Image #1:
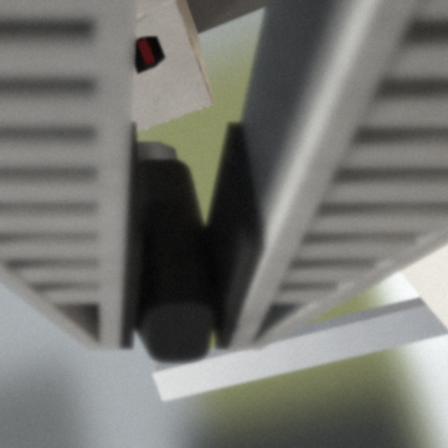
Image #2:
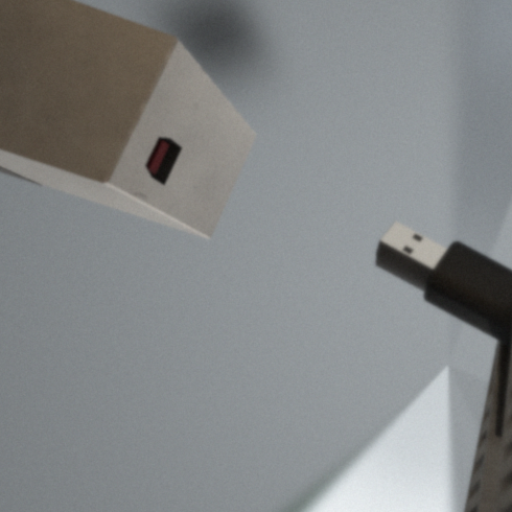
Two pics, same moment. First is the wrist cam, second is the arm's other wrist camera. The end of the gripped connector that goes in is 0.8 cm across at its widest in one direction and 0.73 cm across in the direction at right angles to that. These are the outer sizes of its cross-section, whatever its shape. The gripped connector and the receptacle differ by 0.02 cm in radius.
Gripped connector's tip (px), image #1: (154, 161)
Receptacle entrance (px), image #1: (146, 53)
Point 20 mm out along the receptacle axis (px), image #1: (150, 97)
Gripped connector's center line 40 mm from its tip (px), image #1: (173, 291)
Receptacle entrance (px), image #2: (163, 159)
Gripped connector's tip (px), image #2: (386, 240)
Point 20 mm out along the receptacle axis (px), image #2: (266, 194)
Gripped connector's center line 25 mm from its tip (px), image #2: (496, 300)
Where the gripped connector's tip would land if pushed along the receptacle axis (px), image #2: (160, 164)
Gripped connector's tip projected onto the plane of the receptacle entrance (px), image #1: (144, 48)
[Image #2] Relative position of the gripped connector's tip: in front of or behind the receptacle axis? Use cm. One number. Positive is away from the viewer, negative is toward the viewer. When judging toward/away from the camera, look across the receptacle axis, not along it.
0.0
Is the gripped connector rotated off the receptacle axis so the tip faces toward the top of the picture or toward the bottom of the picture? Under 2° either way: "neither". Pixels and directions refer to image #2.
Up
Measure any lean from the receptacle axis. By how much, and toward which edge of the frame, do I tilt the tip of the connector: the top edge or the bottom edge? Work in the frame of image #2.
9.6° toward the bottom edge
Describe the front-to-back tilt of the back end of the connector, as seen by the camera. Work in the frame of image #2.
Leaning toward the camera
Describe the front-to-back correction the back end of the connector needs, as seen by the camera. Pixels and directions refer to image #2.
Leaning away from the camera
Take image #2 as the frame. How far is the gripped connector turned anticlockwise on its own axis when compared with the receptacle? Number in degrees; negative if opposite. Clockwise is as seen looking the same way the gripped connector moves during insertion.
-23.8
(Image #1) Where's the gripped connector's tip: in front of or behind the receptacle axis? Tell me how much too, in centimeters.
In front, 0.1 cm
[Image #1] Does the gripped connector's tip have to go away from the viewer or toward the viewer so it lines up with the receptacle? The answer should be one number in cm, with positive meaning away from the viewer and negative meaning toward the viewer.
0.1
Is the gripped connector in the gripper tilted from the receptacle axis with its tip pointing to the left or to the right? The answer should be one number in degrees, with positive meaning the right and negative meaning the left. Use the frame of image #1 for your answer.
-1.3
